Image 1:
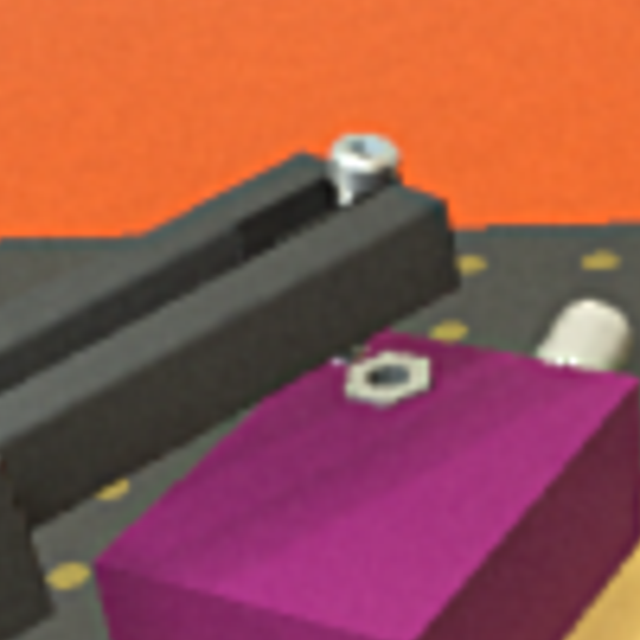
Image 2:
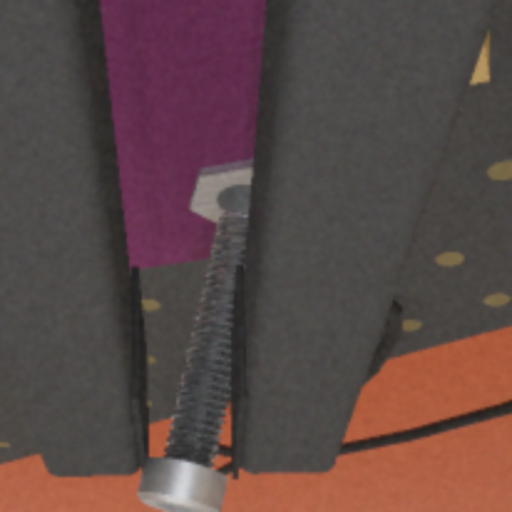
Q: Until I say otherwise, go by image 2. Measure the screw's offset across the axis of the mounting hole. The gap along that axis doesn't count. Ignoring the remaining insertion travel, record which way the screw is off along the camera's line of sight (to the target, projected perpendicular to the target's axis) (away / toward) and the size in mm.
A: Toward, 7 mm

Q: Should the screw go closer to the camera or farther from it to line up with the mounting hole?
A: Farther

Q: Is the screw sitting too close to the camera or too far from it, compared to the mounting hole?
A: Too close

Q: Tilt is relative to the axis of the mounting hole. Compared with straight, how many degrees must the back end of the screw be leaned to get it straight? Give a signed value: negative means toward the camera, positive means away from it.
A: -7.1°

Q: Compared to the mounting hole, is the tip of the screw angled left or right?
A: Right.
